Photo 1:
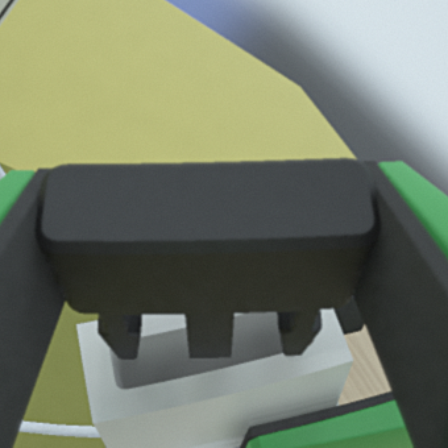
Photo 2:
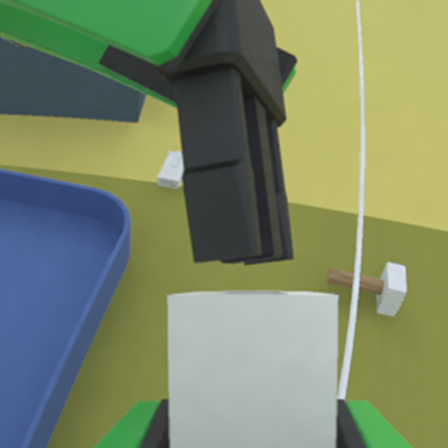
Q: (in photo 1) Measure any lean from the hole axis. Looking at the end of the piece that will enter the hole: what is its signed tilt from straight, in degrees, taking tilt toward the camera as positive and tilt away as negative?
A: -7°
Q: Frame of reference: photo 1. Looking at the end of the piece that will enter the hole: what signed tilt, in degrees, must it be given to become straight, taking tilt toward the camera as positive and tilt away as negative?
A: 7°
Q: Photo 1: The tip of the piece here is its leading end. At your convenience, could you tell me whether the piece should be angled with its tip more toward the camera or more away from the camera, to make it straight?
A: Toward
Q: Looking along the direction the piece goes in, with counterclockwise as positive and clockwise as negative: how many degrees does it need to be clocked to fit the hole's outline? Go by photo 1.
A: 13°
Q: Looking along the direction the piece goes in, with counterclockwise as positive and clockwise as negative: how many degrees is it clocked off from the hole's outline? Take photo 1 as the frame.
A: -13°
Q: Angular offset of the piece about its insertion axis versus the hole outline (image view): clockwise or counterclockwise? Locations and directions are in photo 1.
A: clockwise
